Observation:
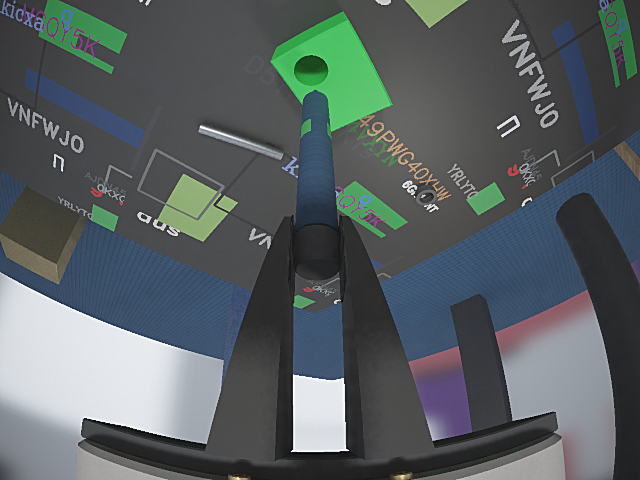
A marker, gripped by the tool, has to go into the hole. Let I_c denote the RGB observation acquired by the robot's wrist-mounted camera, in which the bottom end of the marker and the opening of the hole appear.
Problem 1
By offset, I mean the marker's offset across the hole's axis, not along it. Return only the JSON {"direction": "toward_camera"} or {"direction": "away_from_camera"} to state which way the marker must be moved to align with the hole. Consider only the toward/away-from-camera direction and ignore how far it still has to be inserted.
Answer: {"direction": "toward_camera"}
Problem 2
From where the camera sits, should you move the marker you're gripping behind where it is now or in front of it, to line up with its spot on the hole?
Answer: In front
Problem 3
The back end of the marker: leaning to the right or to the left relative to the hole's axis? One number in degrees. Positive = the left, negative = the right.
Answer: 0
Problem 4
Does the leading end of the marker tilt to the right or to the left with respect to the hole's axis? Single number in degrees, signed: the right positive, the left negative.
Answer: 0
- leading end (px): (315, 90)
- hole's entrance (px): (311, 70)
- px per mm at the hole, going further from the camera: 1.4
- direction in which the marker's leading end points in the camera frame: [-0.02, -0.80, 0.61]
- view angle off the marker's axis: 24 degrees
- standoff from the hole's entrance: 4.1 mm
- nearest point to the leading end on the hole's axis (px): (311, 72)
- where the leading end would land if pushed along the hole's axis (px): (315, 88)
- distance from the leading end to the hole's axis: 13.2 mm
